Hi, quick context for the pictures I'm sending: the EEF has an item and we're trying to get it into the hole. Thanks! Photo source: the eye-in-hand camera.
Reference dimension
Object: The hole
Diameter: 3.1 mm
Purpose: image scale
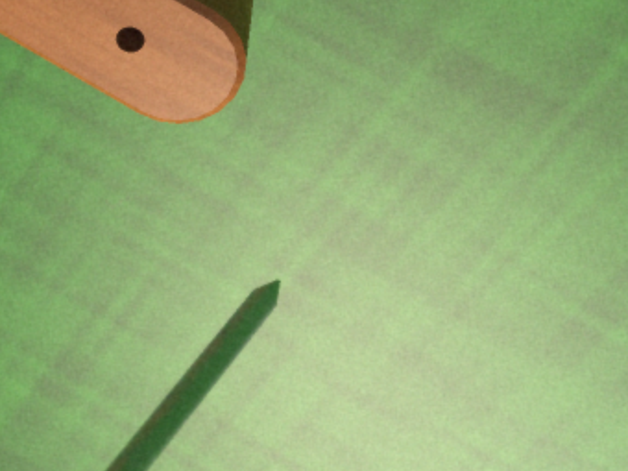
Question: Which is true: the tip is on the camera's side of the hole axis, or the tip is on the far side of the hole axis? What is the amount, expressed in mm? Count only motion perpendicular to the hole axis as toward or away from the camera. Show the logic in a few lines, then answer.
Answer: Tip at (278, 281), hole at (130, 39)
Gap along the axis ≈ 28.3 mm
Pushed straight in, it lands at (287, 133)
Its miss has a component of 71.5 px away from the camera
Scale that way ≈ 8.32 px/mm
Offset = 71.5 / 8.32 = 8.6 mm
Final answer: Far side, 8.6 mm
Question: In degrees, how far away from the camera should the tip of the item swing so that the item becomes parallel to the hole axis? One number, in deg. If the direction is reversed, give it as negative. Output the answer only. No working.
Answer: -1
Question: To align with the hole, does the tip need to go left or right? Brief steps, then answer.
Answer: Tip at (278, 281), hole at (130, 39)
Gap along the axis ≈ 28.3 mm
Pushed straight in, it lands at (287, 133)
Its miss has a component of 169.6 px right
Scale that way ≈ 9.66 px/mm
Offset = 169.6 / 9.66 = 17.6 mm
Final answer: Left
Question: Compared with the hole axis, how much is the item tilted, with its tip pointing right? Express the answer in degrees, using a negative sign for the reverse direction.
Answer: 19
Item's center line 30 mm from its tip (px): (140, 453)
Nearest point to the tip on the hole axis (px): (96, 172)
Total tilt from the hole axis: 19 degrees
